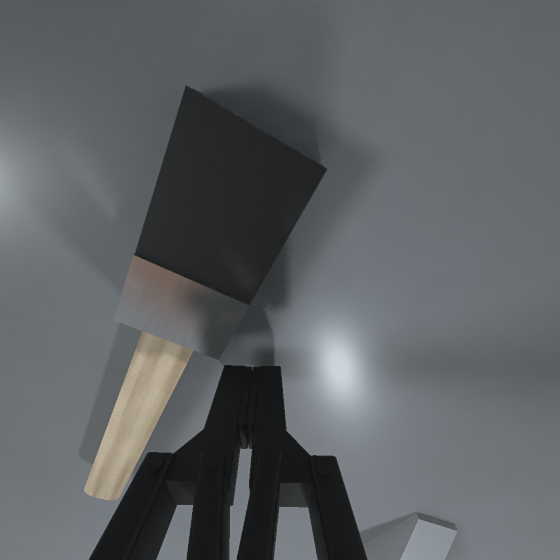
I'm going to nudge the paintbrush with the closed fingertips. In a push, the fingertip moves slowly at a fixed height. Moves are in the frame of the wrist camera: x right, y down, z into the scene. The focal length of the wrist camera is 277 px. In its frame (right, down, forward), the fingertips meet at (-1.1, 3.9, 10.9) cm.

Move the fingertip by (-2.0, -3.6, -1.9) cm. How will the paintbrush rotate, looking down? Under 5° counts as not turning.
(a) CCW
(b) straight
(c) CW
a

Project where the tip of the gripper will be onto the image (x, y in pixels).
(186, 288)

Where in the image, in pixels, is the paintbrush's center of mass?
(167, 346)
